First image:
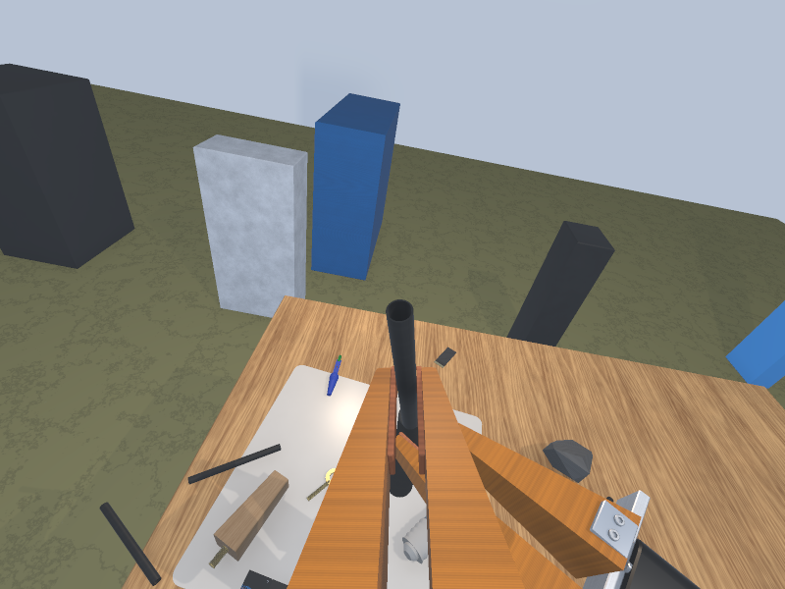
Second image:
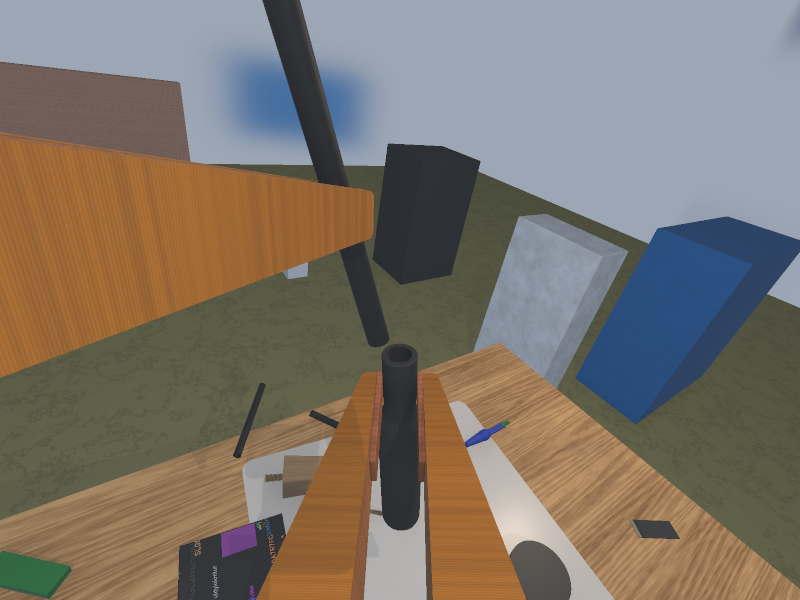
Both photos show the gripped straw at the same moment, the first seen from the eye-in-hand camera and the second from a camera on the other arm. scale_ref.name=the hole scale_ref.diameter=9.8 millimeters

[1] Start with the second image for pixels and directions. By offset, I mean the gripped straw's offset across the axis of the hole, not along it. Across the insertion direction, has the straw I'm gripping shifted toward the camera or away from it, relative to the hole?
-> It has shifted toward the camera.
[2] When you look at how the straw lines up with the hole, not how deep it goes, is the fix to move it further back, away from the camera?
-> Yes
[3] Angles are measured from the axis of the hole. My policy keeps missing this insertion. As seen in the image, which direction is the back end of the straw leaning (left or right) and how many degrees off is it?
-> Left, 10.8 degrees
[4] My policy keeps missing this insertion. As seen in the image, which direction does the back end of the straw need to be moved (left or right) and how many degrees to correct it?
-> Right, 10.8 degrees
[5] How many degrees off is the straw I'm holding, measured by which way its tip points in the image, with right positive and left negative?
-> 10.8°
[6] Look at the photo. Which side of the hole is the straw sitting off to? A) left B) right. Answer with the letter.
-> A
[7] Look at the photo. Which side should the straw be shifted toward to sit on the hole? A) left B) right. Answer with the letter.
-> B
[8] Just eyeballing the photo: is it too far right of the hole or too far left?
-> It's too far left.
